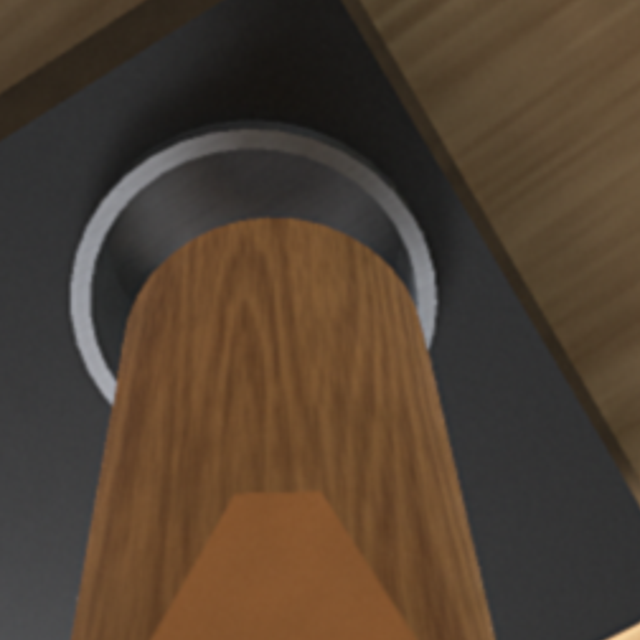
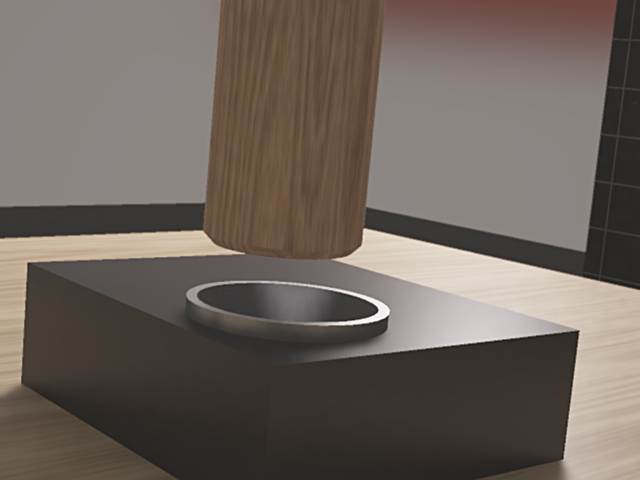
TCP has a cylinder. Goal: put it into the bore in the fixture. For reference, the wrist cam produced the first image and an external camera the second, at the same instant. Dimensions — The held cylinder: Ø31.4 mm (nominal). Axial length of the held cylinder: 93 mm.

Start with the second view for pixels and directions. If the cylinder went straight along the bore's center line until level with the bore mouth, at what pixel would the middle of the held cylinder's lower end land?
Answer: (277, 299)

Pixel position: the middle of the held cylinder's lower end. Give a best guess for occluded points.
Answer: (282, 246)

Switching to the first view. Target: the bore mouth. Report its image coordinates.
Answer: (255, 308)

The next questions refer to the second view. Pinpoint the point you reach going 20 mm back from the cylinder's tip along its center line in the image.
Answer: (290, 145)

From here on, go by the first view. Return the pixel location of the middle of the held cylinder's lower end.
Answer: (275, 354)

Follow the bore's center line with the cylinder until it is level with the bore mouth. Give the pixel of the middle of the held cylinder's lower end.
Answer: (274, 315)

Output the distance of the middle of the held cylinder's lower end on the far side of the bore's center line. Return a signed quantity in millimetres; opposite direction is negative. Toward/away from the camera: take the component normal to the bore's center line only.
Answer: 0.8

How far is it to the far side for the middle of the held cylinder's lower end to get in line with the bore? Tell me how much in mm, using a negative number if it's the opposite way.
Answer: -0.8

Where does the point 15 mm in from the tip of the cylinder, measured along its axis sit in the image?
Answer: (277, 418)

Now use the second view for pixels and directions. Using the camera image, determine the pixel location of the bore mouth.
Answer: (288, 301)

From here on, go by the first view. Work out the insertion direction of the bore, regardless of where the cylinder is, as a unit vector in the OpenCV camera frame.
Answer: [-0.08, -0.49, 0.87]

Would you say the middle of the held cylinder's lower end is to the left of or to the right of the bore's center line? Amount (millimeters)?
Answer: 2.1 mm right
